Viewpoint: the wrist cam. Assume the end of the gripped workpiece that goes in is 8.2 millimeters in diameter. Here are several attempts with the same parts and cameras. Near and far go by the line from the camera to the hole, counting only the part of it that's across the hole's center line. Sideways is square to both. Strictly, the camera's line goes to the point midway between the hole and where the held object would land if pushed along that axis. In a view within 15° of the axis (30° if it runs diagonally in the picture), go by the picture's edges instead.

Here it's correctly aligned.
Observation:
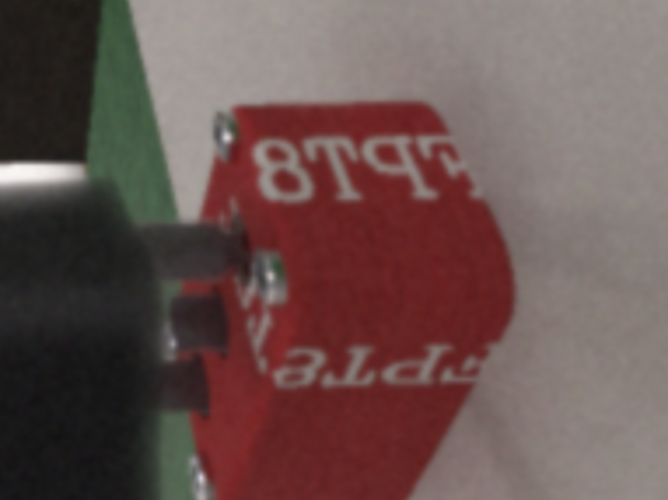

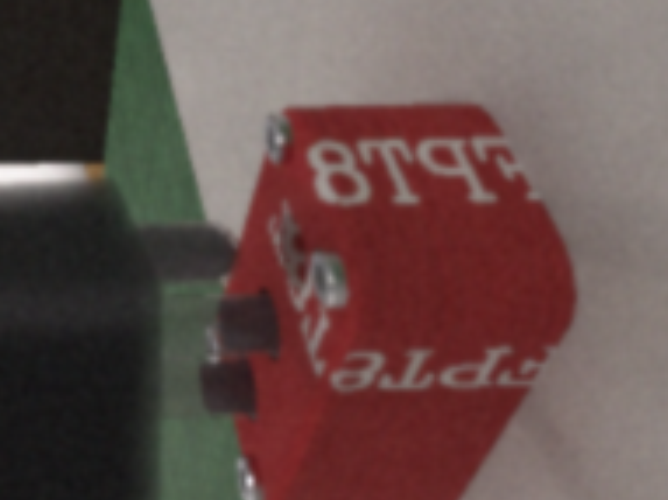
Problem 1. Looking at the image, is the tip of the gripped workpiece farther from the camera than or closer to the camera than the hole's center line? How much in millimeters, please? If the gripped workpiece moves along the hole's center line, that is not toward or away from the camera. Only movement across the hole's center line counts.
0.1 mm farther
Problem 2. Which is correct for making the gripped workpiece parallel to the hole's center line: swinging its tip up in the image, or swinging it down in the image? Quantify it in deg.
0.3 deg up
